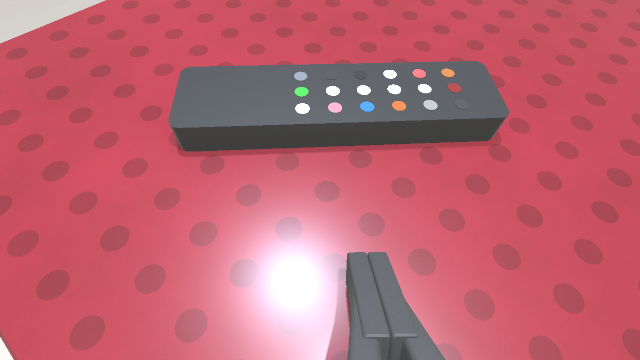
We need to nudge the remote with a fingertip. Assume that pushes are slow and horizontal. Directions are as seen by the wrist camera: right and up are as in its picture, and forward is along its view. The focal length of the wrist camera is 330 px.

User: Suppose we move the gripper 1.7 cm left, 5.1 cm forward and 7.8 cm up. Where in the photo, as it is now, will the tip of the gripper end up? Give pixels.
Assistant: (319, 96)

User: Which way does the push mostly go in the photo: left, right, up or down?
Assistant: up

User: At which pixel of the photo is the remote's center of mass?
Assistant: (339, 103)

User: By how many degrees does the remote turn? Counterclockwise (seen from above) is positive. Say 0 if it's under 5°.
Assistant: -15

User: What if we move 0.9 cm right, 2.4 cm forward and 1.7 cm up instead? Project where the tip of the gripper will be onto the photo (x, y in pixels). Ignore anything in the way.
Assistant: (377, 215)
